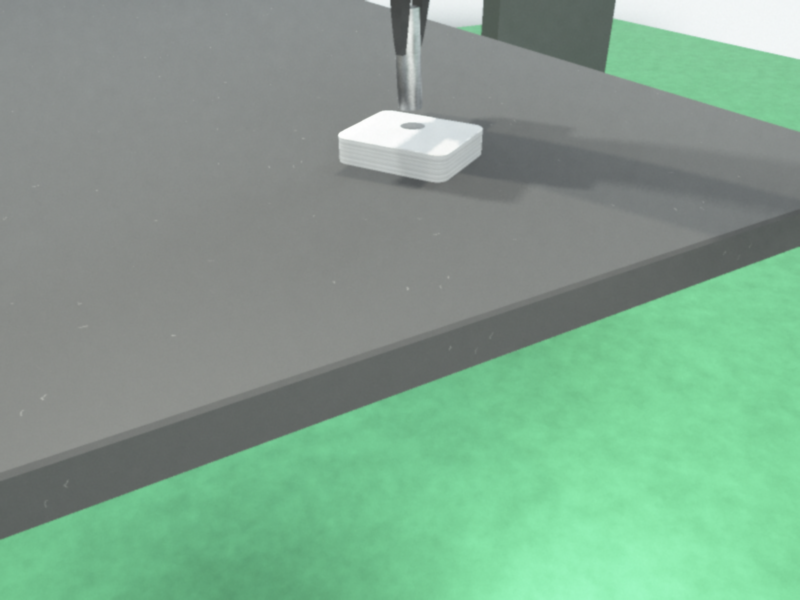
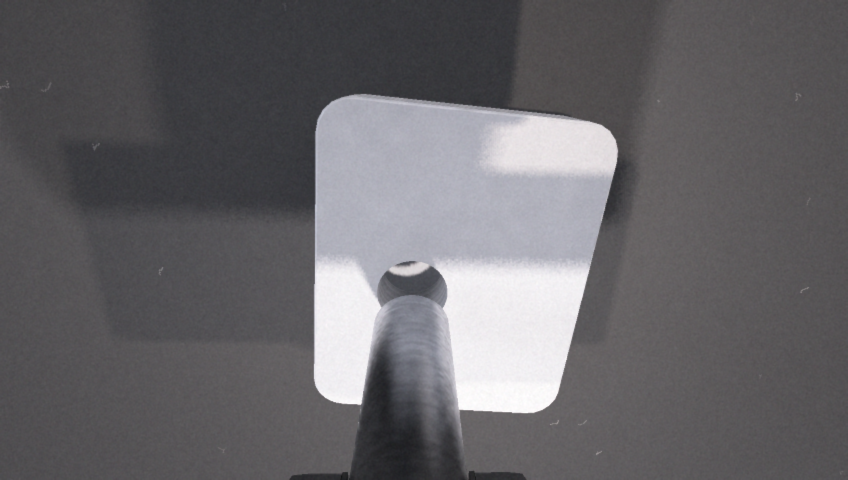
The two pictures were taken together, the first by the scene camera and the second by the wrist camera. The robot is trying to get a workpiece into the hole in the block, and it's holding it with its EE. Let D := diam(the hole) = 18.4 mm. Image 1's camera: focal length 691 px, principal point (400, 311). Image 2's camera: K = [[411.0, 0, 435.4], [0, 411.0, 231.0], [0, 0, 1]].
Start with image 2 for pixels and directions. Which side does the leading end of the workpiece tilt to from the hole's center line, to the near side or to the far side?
near side
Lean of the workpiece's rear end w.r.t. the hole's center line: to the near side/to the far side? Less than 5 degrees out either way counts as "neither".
neither
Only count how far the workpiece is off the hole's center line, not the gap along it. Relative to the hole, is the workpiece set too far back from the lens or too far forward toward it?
Too far back from the lens, 2 mm.
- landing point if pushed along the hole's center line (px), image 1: (410, 125)
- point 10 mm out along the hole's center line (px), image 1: (412, 112)
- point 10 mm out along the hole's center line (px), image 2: (412, 313)
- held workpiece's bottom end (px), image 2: (411, 327)
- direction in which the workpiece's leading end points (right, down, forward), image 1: [0.05, 0.85, 0.52]
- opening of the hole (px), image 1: (412, 125)
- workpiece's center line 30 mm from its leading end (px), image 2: (409, 437)
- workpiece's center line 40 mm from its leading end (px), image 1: (407, 48)
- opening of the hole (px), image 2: (412, 293)
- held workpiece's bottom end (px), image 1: (410, 107)
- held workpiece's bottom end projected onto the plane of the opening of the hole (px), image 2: (412, 299)
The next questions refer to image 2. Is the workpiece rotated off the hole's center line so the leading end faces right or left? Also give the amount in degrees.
0 degrees
